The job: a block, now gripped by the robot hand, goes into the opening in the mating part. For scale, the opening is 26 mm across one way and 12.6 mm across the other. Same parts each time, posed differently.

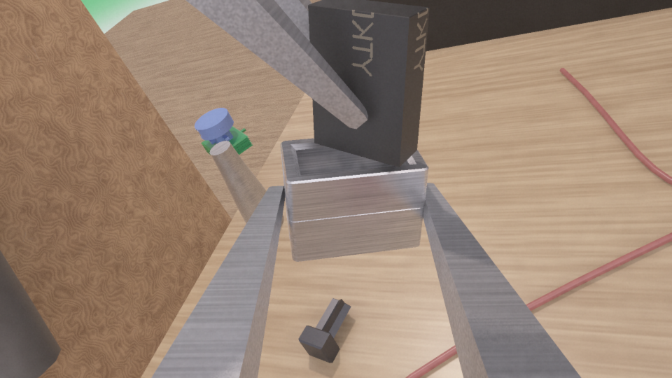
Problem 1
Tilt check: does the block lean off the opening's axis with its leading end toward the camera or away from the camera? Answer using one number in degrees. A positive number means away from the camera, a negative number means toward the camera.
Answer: -1
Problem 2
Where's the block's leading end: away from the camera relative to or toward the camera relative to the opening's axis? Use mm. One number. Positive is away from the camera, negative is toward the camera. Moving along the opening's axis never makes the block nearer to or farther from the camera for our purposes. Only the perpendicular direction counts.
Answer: -0.8
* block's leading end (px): x=364, y=146
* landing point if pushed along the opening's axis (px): x=364, y=155

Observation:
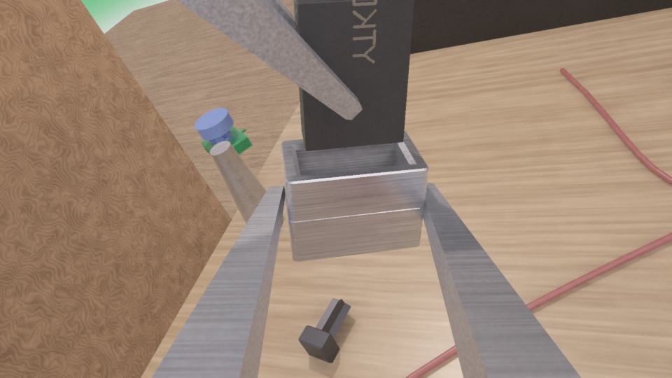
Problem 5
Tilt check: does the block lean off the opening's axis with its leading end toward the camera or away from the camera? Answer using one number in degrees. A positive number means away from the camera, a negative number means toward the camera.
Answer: 0
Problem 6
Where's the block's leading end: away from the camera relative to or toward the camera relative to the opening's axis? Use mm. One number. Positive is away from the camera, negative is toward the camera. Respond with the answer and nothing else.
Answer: 0.0
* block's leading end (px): x=351, y=137
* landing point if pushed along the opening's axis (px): x=351, y=153

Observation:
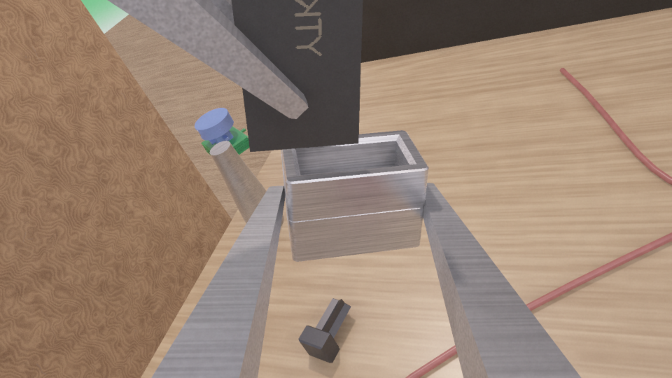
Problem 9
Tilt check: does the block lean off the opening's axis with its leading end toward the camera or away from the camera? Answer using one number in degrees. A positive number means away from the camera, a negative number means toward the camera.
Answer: 1
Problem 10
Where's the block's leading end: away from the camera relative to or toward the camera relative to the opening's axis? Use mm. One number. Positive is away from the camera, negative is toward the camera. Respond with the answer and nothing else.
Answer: -8.3
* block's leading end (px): x=302, y=137
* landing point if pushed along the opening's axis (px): x=305, y=173

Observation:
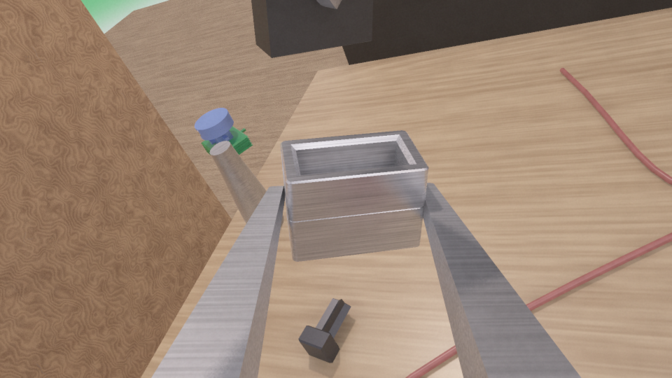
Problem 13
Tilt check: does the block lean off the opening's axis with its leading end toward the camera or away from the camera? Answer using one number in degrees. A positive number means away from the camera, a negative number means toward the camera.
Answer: 0
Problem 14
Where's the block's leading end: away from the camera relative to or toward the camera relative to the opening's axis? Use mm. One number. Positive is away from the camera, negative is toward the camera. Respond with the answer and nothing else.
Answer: 0.9
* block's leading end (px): x=314, y=43
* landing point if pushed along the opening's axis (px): x=318, y=152

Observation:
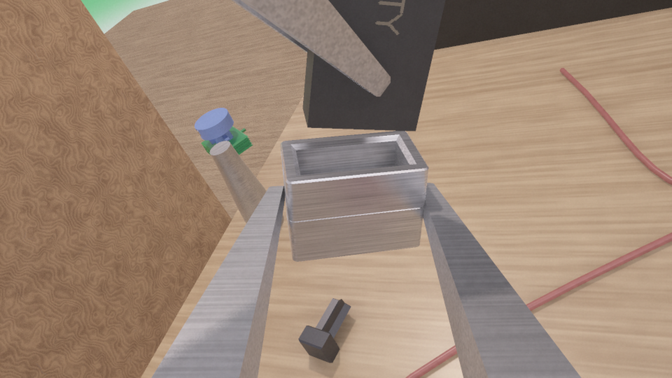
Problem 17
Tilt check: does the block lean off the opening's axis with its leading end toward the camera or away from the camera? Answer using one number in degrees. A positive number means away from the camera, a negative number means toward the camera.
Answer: -2
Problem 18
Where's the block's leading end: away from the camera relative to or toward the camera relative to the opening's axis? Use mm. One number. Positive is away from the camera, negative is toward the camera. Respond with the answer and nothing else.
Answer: -8.4
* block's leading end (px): x=358, y=120
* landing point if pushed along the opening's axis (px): x=357, y=172

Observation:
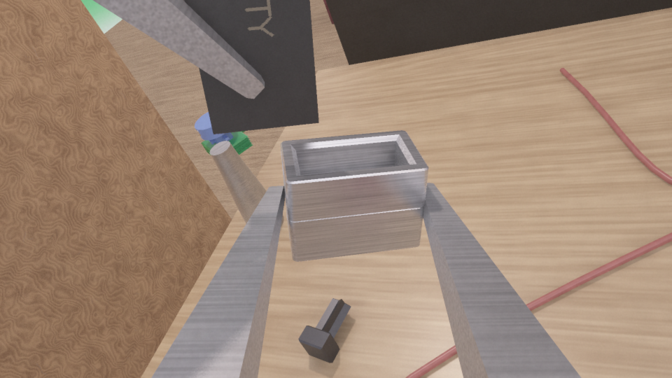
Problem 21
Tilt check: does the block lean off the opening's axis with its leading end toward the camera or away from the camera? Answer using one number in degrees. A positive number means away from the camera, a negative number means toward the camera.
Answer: 0
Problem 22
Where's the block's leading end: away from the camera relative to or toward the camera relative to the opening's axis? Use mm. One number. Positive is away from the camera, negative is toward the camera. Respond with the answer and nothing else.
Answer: -2.2
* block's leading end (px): x=266, y=119
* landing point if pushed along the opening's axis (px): x=270, y=162

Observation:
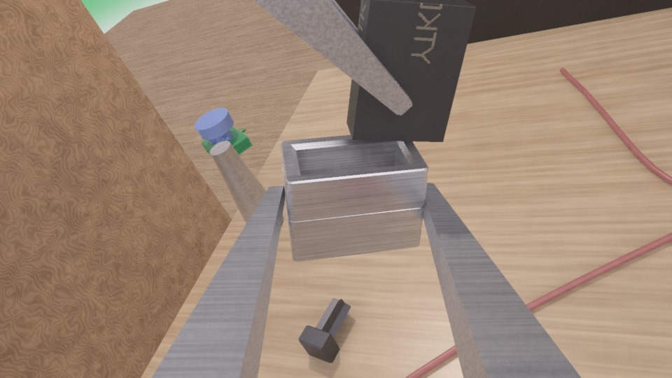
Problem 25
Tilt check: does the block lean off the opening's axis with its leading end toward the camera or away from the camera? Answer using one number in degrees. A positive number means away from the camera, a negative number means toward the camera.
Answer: -2
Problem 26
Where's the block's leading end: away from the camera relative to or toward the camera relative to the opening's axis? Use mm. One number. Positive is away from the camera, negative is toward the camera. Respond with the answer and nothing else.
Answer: 7.2
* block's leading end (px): x=393, y=132
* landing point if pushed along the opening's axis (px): x=393, y=140

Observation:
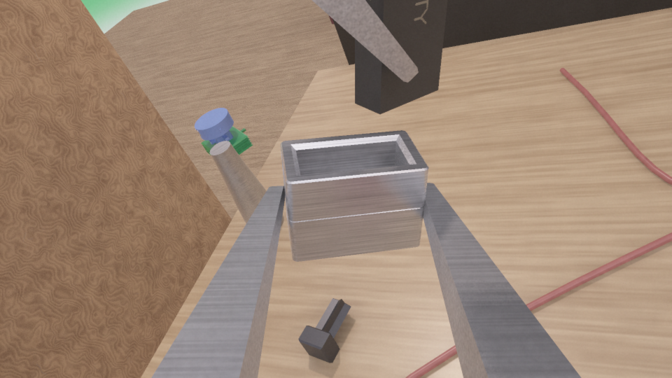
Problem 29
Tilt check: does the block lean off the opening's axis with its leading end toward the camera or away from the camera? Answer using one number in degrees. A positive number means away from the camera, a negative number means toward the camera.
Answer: 0
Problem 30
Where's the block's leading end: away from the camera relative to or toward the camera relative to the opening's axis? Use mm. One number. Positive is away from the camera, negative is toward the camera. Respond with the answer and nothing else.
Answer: 21.1
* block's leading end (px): x=397, y=97
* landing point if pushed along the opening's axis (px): x=396, y=116
